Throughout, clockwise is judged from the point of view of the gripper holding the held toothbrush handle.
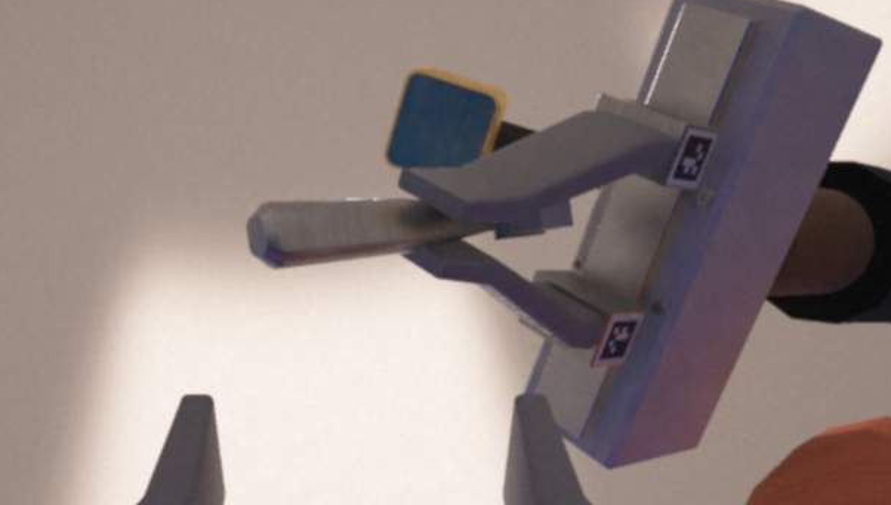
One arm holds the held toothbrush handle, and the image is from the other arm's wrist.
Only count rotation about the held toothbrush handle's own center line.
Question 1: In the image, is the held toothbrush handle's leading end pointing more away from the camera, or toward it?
toward

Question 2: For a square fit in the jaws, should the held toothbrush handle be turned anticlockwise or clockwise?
anticlockwise

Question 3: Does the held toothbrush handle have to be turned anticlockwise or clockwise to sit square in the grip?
anticlockwise
